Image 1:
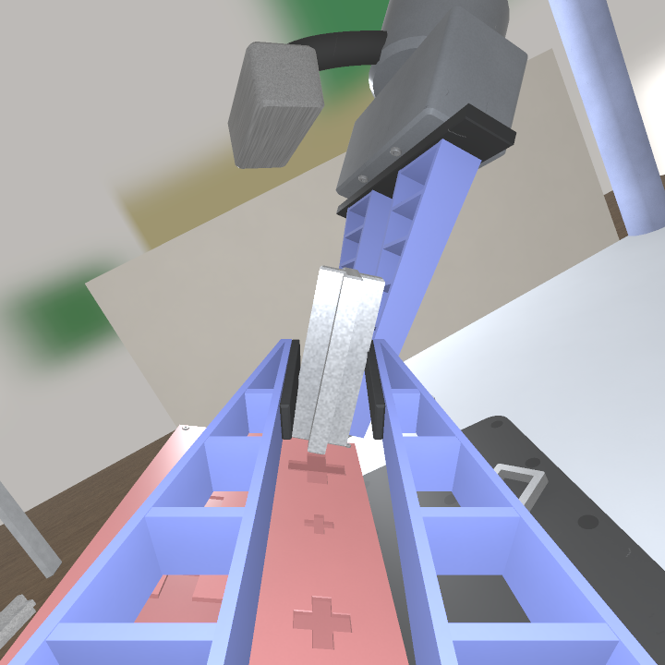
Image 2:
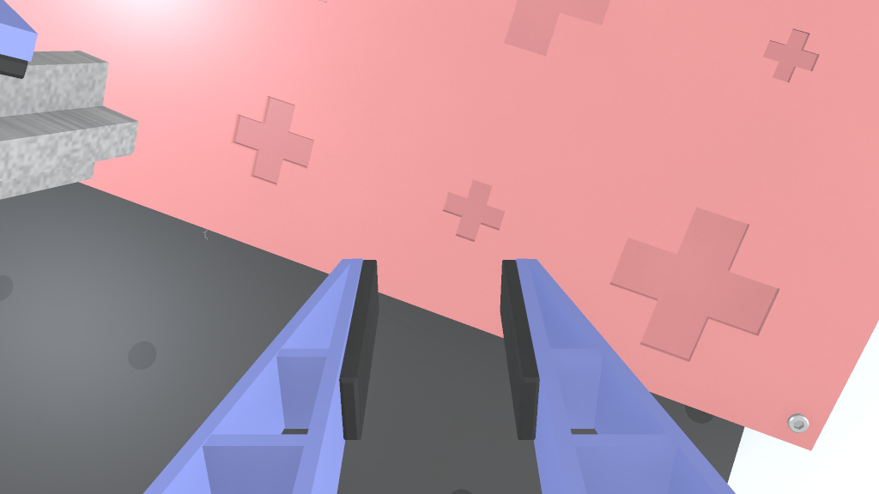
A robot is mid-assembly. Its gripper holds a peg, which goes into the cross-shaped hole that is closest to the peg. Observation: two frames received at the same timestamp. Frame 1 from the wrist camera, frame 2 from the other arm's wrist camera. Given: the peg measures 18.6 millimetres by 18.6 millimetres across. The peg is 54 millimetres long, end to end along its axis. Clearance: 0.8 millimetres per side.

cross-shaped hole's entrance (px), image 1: (322, 620)
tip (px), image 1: (316, 438)
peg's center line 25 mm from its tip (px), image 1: (332, 365)
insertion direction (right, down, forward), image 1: [-0.14, 0.97, 0.18]
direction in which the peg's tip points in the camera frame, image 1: [-0.20, 0.94, 0.26]
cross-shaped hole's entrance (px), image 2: (271, 141)
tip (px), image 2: (89, 115)
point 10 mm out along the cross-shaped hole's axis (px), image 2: (252, 146)
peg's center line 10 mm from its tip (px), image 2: (36, 122)
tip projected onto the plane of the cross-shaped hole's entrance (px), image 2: (279, 95)
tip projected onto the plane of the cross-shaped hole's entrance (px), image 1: (290, 620)
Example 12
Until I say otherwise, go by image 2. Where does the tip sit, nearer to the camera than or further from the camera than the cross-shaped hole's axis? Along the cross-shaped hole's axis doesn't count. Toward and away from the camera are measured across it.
nearer
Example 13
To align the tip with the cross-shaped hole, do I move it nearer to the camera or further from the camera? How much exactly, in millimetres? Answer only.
further, 4.5 mm
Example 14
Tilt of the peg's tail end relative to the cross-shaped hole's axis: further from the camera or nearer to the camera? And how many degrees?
further, 6°
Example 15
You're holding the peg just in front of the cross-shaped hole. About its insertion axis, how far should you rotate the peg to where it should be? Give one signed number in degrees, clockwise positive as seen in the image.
-2°
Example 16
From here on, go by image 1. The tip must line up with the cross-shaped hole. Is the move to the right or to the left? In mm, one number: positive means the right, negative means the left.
+11.2
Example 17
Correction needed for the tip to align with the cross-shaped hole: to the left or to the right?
right
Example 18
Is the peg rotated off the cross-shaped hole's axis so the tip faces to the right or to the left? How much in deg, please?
left, 4°
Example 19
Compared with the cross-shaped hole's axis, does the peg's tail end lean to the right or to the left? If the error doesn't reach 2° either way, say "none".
right
